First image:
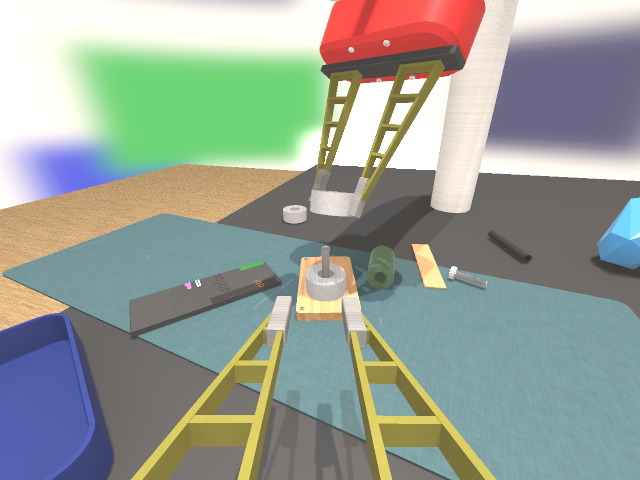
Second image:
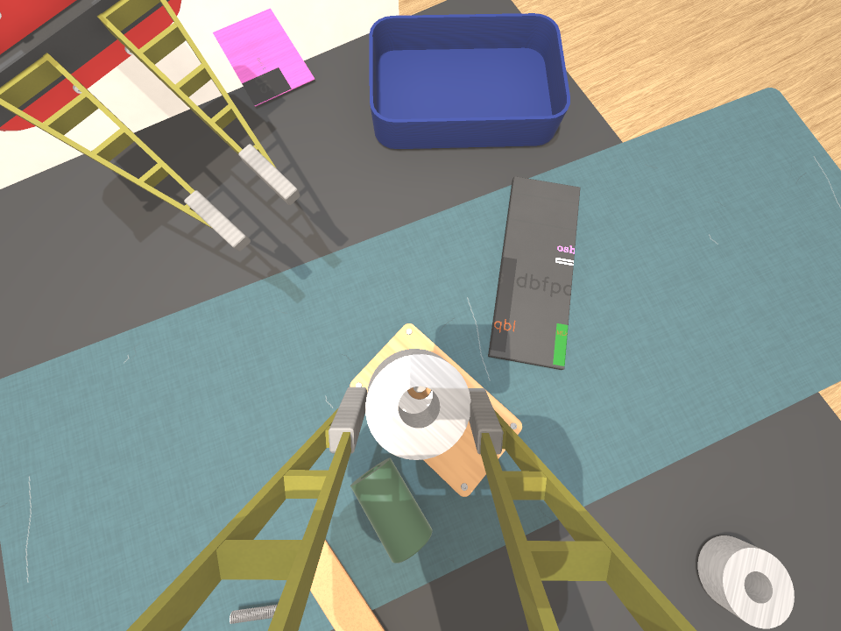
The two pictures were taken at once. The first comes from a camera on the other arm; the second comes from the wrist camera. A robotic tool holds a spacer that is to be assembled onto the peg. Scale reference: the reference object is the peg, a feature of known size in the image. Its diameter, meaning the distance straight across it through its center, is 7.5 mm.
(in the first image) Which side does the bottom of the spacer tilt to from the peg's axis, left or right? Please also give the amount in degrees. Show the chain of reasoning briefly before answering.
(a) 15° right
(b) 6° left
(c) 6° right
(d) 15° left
Bottom at (332, 213)
10 mm back along its center line: (333, 201)
If it were straight, that would be at (332, 202)
The difference has a component of 1.1 px right
At about 1.15 px/mm, that's 1.1 / 1.15 = 1.0 mm
Its top leans asin(1.0 / 10) = 6° that way, so its bottom points left
Answer: b
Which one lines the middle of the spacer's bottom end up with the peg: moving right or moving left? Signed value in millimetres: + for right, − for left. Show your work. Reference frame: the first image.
Bottom at (332, 213), peg at (325, 247)
Gap along the axis ≈ 33.0 mm
Pushed straight on, it lands at (331, 246)
Its miss has a component of 6.3 px right
Scale that way ≈ 1.08 px/mm
Offset = 6.3 / 1.08 = 5.8 mm
Answer: -5.8
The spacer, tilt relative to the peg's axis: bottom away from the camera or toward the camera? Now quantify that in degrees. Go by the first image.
Toward, 14°
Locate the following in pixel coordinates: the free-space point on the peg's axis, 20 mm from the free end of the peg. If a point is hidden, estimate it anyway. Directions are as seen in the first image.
(325, 227)
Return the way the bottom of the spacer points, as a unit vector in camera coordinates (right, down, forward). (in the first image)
[-0.09, 0.97, 0.20]
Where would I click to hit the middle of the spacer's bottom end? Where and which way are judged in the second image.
(414, 395)
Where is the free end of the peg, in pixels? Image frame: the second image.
(419, 384)
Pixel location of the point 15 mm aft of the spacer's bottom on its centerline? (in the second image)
(418, 404)
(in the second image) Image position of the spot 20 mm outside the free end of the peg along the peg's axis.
(420, 383)
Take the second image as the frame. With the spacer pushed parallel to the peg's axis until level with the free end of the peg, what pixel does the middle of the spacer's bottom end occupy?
(414, 395)
